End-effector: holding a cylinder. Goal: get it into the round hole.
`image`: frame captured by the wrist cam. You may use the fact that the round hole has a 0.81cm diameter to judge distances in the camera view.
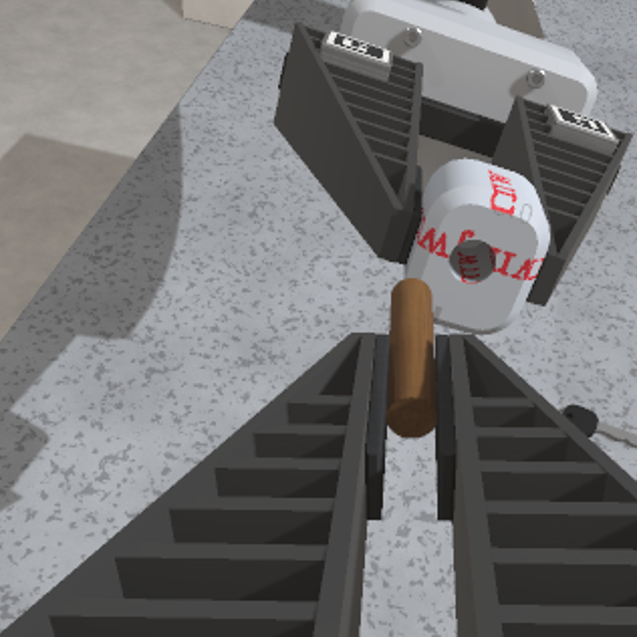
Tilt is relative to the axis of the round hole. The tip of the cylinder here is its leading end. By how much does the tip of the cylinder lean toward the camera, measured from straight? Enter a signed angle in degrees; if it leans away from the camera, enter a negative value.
2°

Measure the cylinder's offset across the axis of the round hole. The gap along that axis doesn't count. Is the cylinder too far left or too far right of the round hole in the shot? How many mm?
Left, 10.2 mm

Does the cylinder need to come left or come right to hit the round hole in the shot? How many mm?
Right, 10.2 mm

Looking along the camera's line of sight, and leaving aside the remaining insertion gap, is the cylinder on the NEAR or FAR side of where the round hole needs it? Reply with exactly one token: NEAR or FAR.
NEAR
